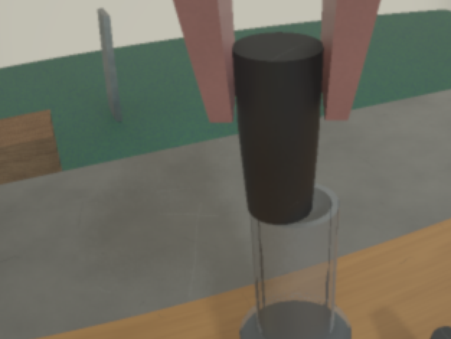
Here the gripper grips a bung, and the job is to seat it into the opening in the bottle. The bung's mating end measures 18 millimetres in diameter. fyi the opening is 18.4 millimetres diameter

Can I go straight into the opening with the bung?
Not yet. Swing the bung's back end 4° farther from the camera, pivoting on its leading end. Move the bung 3.6 mm right and 2.1 mm farther from the camera. Then guide it straight in.
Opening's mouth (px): (294, 202)
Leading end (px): (279, 205)
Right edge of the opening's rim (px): (331, 201)
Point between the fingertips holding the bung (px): (278, 97)
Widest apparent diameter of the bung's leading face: 65 px
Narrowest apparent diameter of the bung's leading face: 38 px
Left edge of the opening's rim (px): (257, 203)
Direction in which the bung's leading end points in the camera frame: [-0.01, 0.89, 0.46]
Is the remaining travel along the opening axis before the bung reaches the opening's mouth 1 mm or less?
Yes
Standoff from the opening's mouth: 0.7 mm
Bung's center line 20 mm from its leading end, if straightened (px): (278, 129)
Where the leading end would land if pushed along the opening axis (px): (280, 207)
